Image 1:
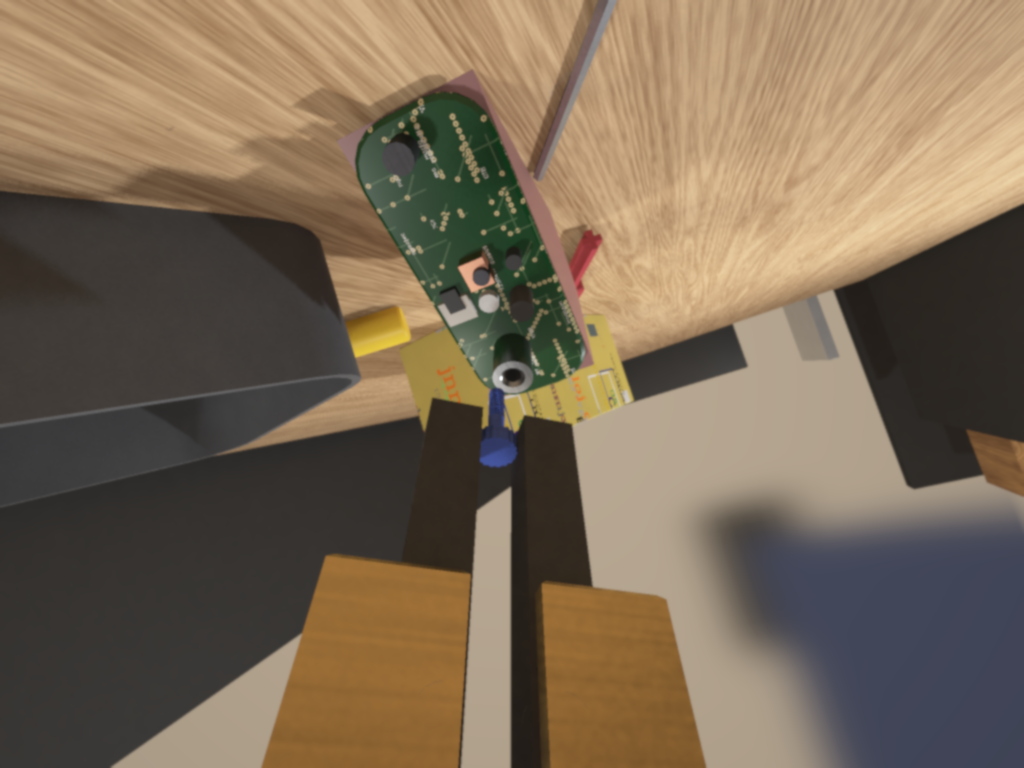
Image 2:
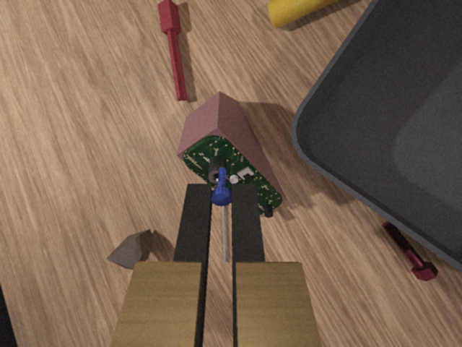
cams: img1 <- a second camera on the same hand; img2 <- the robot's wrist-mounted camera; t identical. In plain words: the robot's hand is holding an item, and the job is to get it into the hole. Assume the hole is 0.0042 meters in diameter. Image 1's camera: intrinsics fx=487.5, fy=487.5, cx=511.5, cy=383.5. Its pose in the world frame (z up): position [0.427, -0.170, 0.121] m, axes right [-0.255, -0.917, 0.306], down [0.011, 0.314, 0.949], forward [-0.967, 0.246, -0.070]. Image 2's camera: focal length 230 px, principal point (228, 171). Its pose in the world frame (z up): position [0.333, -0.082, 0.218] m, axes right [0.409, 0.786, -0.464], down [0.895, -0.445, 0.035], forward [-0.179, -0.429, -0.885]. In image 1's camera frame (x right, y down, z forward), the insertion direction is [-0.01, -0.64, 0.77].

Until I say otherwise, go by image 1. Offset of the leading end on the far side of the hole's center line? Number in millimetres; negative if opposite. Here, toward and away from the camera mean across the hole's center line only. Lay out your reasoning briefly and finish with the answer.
Image 1: leading end at (496, 393), hole at (512, 377)
Image 2: leading end at (222, 169), hole at (217, 177)
Let g be the gap along the axis, d the offset away from image 1's camera, and s the offset to the right in image 1
s ≈ -3.9 mm
In image 1 it looks 3.8 mm out along the axis: 0.63 g + 0.78 d + 0.02 s = 3.8
In image 2 it looks -4.0 mm out along the axis: 0.71 g - 0.67 d + 0.22 s = -4.0
Solving: g = 0.2 mm, d = 4.8 mm
Final answer: +4.8
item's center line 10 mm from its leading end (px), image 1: (496, 420)
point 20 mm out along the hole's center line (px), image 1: (514, 436)
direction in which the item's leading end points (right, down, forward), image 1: [-0.01, -0.64, 0.77]
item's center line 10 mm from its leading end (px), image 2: (221, 184)
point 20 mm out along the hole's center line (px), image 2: (216, 207)
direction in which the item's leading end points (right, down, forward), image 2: [0.00, -0.69, 0.72]
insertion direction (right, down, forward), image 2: [0.00, -0.69, 0.72]
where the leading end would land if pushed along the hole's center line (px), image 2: (222, 169)
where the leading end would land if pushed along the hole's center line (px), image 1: (496, 392)
